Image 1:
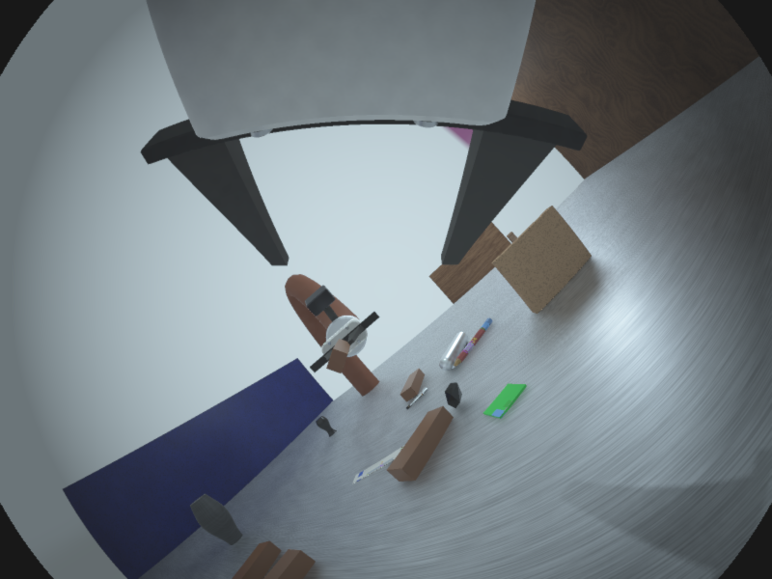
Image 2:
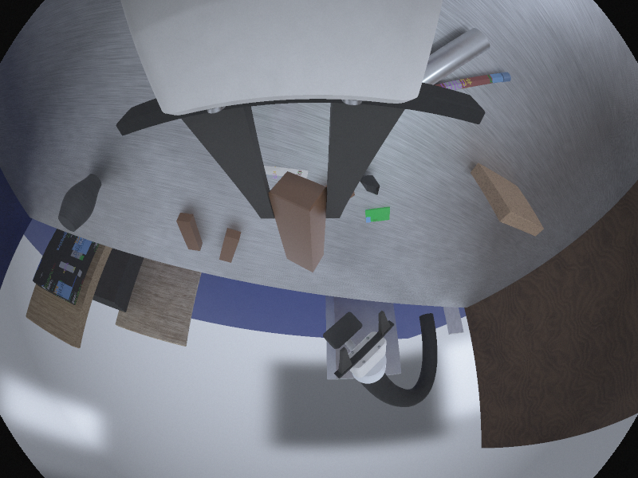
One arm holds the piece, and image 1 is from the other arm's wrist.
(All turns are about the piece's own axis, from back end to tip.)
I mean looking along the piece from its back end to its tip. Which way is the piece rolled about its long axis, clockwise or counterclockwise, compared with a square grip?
clockwise
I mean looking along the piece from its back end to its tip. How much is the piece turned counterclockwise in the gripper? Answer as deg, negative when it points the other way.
-29
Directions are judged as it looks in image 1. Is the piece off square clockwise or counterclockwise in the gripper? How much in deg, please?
29 degrees counterclockwise
